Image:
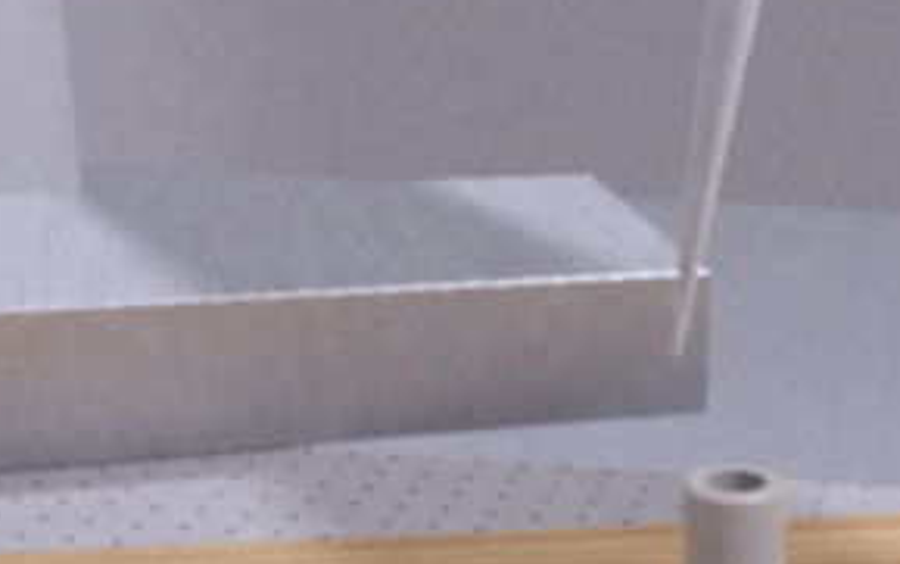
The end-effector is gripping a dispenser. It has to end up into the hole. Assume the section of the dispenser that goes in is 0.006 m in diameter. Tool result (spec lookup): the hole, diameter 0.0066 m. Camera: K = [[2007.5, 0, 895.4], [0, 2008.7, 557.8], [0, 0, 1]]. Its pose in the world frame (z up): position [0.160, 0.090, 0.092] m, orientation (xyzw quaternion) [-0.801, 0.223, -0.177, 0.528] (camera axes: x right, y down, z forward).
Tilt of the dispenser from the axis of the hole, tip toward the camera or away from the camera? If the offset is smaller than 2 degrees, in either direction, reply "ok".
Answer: away
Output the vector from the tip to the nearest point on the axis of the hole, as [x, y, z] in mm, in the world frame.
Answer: [2.2, -9.6, 0.0]
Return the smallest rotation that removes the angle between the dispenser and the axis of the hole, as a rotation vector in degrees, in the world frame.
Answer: [-12, -3, 0]
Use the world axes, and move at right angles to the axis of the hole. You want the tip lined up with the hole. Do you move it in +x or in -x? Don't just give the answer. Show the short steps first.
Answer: Move right ≈ 6.5 mm, along [0.88, -0.47, 0.00]
Move away from the camera ≈ -7.4 mm, along [0.47, 0.88, 0.00]
x: 6.5 × 0.88 + -7.4 × 0.47 = 2.2 mm
Final answer: +x
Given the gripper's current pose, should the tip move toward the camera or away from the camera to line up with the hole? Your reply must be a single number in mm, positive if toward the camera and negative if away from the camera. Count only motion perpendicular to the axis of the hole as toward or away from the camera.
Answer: 7.4
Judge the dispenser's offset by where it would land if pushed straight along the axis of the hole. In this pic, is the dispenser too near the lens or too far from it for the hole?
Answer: Too far
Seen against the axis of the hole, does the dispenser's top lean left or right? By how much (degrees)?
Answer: 8 degrees right
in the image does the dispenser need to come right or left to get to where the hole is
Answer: right
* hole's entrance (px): (735, 481)
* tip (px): (673, 354)
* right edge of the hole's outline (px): (767, 481)
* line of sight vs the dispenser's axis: 64 degrees
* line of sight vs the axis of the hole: 70 degrees
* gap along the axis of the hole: 11.1 mm
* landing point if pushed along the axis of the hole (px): (672, 455)
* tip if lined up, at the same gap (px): (737, 377)
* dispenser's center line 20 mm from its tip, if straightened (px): (674, 161)
